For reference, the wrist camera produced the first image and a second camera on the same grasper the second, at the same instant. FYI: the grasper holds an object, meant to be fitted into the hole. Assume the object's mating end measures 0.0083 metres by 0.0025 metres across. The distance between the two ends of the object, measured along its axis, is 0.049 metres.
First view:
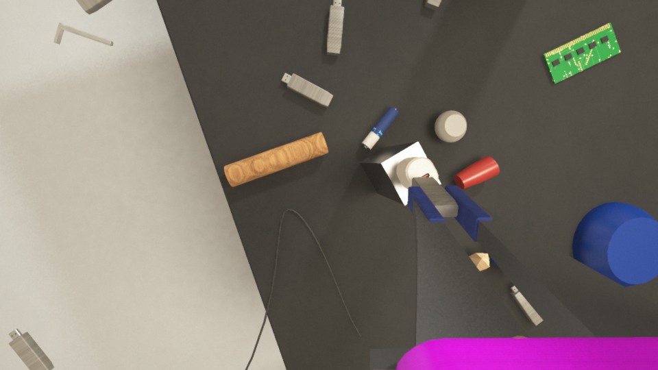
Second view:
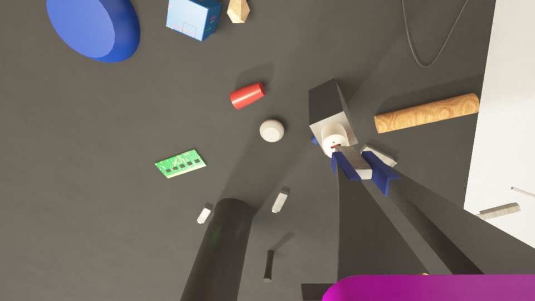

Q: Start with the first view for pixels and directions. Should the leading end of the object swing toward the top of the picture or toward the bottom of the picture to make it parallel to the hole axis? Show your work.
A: Leading end at (419, 178)
30 mm back along its center line: (433, 196)
If it were straight, that would be at (441, 181)
The difference has a component of 15.7 px toward the bottom of the picture
At about 1.83 px/mm, that's 15.7 / 1.83 = 8.6 mm
Its back end leans asin(8.6 / 30) = 17° that way, so its leading end points toward the top of the picture
Answer: Down
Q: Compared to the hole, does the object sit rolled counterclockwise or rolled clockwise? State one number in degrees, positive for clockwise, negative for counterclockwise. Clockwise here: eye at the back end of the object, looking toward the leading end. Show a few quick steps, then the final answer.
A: Across its leading end, its midline runs from (413, 178) to (425, 178)
Matched to the hole, that would run from (413, 181) to (425, 175)
So it's rolled about 28° clockwise
Answer: 28
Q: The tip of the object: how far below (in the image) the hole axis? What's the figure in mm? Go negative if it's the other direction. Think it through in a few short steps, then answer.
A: Leading end at (419, 178), hole at (423, 177)
Gap along the axis ≈ 2.0 mm
Pushed straight in, it lands at (418, 178)
Its miss has a component of 1.7 px toward the bottom of the picture
Scale that way ≈ 1.54 px/mm
Offset = 1.7 / 1.54 = 1.1 mm
Answer: 1.1
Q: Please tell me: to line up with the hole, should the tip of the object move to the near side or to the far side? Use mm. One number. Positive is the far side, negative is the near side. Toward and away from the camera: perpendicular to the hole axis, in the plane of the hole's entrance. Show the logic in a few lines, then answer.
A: The first view: leading end at (419, 178), hole at (423, 177)
The second view: leading end at (340, 147), hole at (335, 146)
Let g be the gap along the axis, d the offset away from the first view's camera, and s the offset downward in the first view
s ≈ 1.1 mm
In the first view it looks -2.6 mm out along the axis: 0.39 g + 0.92 d - 0.01 s = -2.6
In the second view it looks 1.6 mm out along the axis: 0.58 g - 0.33 d - 0.74 s = 1.6
Solving: g = 2.1 mm, d = -3.7 mm
Answer: 3.7
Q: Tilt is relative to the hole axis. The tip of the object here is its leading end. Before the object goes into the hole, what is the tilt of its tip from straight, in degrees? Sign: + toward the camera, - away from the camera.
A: -4°
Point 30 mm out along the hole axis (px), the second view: (339, 170)
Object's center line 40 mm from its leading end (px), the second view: (357, 168)
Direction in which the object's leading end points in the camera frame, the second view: [0.03, -0.34, 0.94]
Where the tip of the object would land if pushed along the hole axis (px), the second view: (340, 145)
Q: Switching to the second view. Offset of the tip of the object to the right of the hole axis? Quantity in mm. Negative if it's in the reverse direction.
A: 3.8
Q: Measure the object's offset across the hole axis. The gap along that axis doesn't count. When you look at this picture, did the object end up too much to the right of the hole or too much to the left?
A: right
